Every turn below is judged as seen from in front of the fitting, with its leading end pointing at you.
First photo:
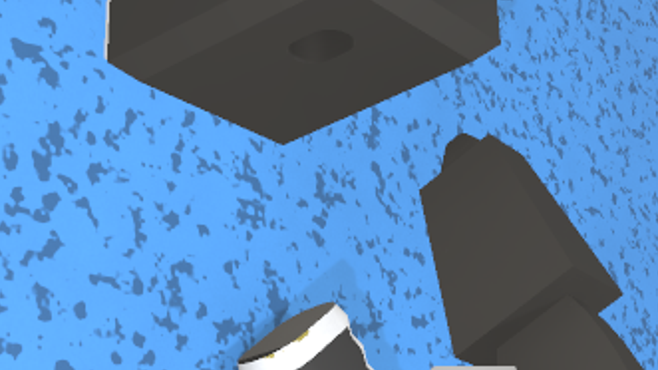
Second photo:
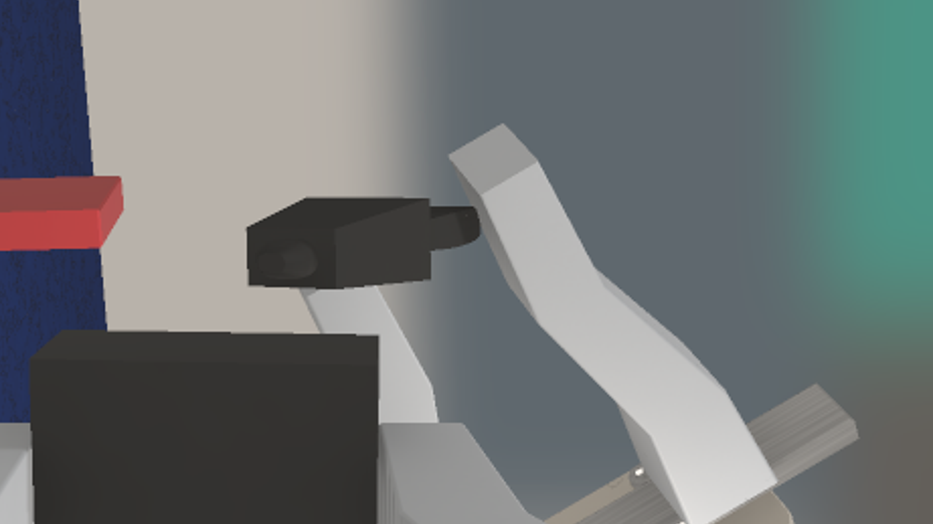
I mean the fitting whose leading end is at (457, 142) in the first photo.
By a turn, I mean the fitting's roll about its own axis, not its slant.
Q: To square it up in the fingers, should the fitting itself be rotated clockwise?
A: no
